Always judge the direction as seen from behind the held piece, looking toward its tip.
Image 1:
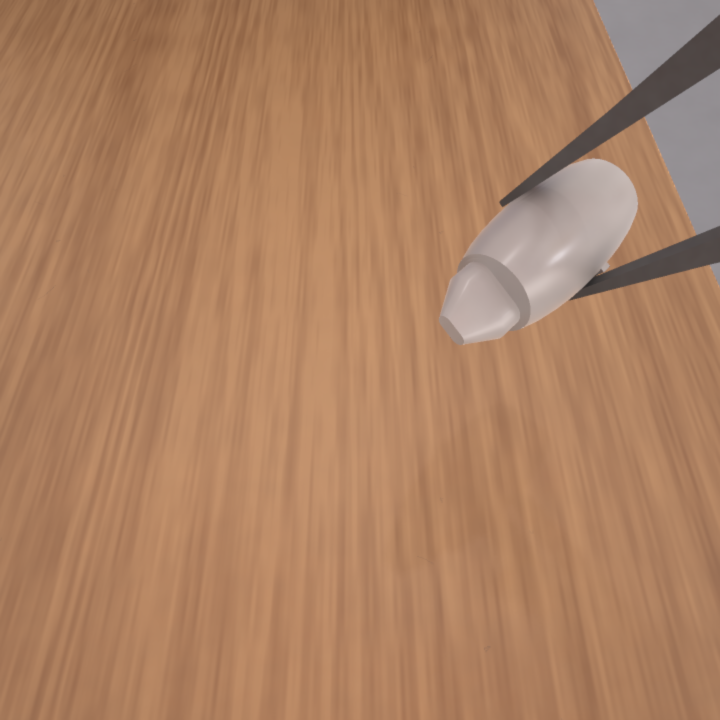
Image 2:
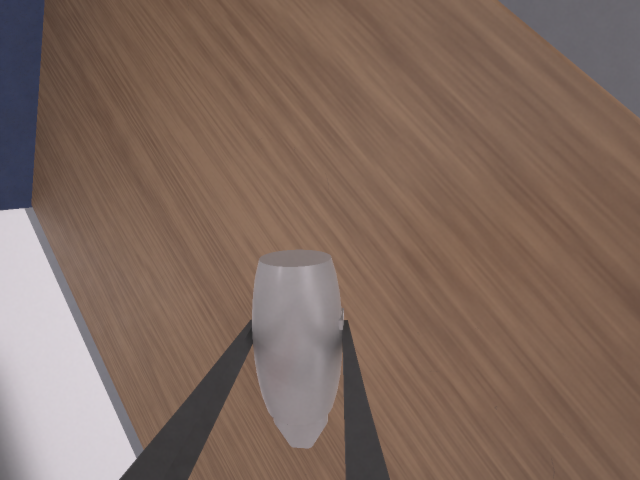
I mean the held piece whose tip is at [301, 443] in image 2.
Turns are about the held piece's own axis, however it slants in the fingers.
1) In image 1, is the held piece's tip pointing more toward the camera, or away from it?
toward

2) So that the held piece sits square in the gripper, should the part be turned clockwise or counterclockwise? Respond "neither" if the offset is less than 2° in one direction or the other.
counterclockwise
